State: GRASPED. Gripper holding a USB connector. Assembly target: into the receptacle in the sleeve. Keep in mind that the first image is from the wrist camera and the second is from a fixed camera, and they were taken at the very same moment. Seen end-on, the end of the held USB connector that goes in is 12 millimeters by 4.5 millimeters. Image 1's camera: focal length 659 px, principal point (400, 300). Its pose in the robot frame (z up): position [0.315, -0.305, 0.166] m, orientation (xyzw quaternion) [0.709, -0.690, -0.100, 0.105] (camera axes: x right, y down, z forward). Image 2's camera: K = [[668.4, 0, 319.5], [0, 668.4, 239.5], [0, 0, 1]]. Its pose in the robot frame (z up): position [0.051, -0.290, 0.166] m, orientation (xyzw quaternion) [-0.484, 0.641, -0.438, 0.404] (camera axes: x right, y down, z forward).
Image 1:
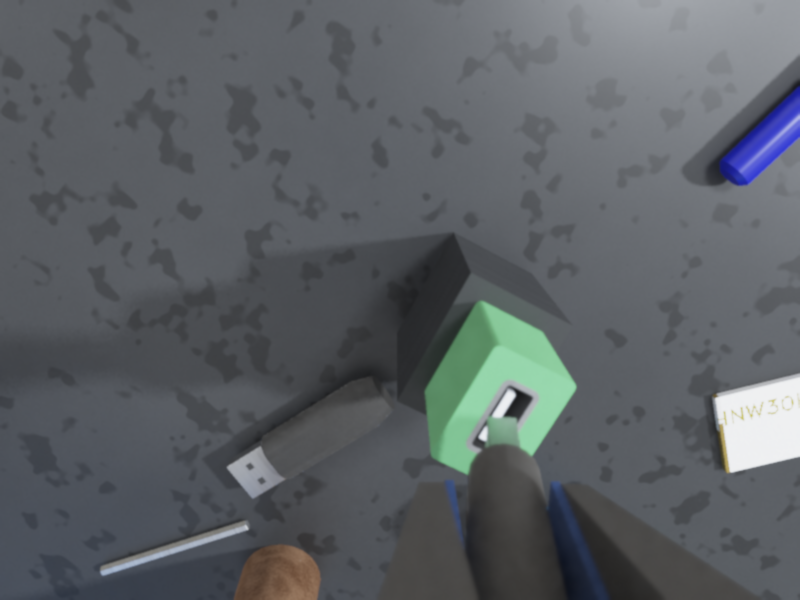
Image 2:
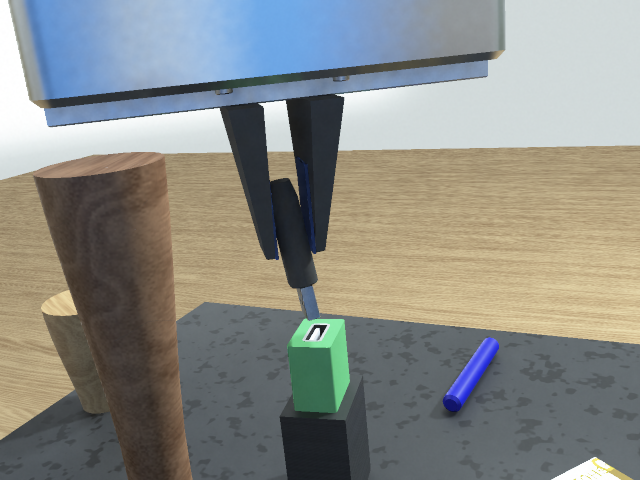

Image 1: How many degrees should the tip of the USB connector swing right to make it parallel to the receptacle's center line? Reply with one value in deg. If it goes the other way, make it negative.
-5
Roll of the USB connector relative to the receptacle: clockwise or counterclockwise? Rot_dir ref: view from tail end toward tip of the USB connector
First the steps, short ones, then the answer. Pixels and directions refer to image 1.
Across its tip, its midline runs from (485, 451) to (514, 453)
Matched to the receptacle, that would run from (487, 445) to (512, 459)
So it's rolled about 27° counterclockwise
So: counterclockwise
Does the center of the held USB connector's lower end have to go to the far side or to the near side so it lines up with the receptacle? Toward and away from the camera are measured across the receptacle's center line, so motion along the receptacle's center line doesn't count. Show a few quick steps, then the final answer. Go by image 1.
Image 1: tip at (499, 452), receptacle at (502, 420)
Image 2: tip at (311, 314), receptacle at (316, 332)
Let g be the gap along the axis, d the offset away from image 1's camera, and s the offset to the right in image 1
s ≈ -1.9 mm
In image 1 it looks 4.5 mm out along the axis: 0.48 g + 0.88 d + 0.02 s = 4.5
In image 2 it looks 6.3 mm out along the axis: 0.91 g - 0.37 d + 0.2 s = 6.3
Solving: g = 7.7 mm, d = 0.9 mm
So: near side
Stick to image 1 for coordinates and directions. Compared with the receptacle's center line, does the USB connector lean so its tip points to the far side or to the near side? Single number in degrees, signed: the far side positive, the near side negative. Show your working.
If it were straight, the USB connector would be seen about 31° from end-on
It's seen about 24° from end-on
Its tail end leans 31 - 24 = 7° to the near side, so its tip points to the far side
So: 7
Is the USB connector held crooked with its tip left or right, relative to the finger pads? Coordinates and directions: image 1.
right
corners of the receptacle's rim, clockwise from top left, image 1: (508, 383), (534, 396), (496, 456), (470, 444)
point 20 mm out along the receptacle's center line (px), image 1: (524, 488)
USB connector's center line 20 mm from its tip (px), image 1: (505, 519)
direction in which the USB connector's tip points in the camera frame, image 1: [0.11, -0.20, 0.97]
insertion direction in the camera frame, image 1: [0.00, -0.29, 0.96]
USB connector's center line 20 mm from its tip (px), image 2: (297, 260)
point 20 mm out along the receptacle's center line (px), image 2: (311, 279)
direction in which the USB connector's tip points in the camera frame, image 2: [0.23, 0.95, 0.22]
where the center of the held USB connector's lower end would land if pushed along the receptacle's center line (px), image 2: (313, 334)
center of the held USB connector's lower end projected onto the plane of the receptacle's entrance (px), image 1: (492, 429)
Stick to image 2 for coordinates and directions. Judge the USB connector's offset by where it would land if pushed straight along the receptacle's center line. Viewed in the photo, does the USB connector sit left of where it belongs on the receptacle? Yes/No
Yes
